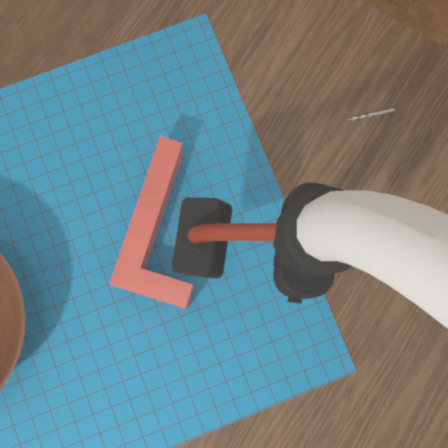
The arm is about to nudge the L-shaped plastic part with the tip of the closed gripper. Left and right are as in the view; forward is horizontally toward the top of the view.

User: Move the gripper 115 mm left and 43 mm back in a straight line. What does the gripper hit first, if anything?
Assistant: The L-shaped plastic part
